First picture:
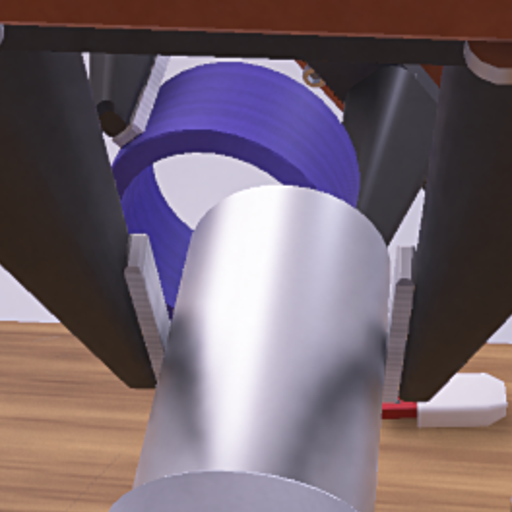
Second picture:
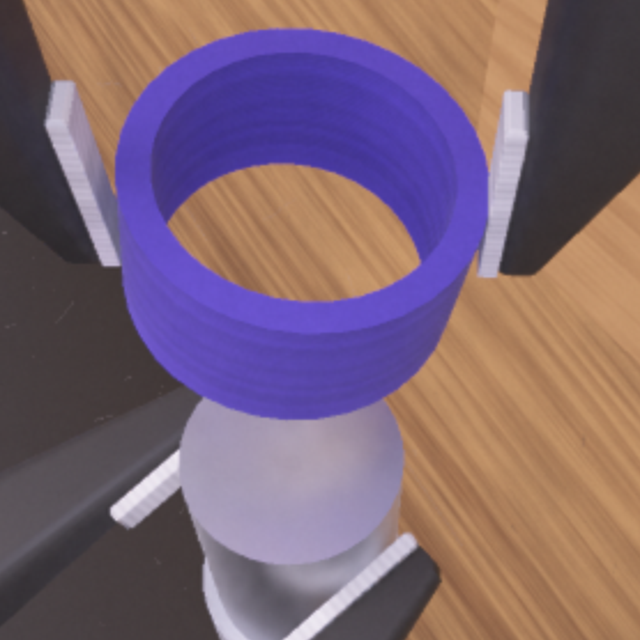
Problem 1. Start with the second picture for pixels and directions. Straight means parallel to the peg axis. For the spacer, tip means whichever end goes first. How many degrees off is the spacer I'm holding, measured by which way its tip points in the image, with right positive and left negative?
-7.4°
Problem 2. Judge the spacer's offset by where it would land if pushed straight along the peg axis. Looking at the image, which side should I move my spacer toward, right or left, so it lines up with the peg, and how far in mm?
Left, 2 mm
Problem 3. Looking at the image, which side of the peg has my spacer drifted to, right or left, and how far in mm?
Right, 2 mm
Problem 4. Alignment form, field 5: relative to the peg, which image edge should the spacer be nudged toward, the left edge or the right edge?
Left edge
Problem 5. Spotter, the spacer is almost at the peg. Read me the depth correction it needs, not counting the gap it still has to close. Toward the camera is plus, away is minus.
+16 mm
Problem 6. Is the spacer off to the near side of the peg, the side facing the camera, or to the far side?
far
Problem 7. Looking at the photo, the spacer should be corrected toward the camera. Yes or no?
Yes
